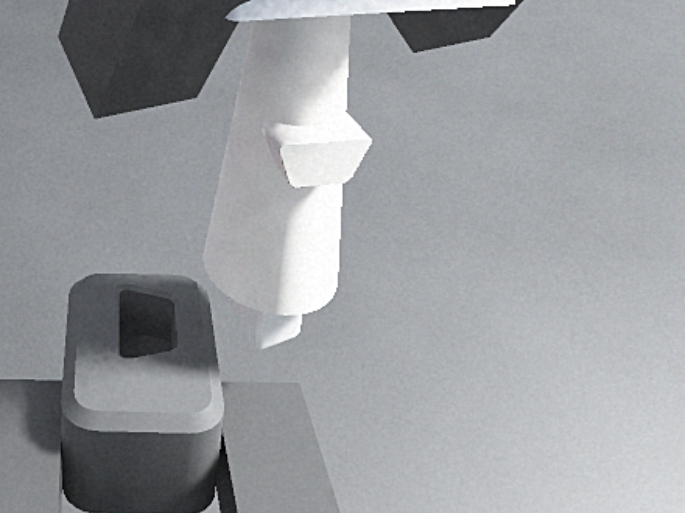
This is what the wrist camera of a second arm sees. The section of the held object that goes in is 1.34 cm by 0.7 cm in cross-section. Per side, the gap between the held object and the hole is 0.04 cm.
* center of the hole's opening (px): x=147, y=319
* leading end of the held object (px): x=262, y=315
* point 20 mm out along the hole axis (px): x=154, y=193
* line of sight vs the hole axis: 50°
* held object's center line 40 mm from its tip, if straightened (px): x=298, y=31
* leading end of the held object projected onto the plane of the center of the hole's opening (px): x=261, y=327
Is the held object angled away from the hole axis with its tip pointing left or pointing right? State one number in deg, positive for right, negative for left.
0
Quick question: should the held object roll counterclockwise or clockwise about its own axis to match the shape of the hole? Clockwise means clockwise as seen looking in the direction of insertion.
clockwise
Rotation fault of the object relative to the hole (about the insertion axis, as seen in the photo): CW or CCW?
CCW
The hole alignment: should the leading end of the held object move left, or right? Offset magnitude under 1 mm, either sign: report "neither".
left
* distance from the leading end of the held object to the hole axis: 15.0 mm
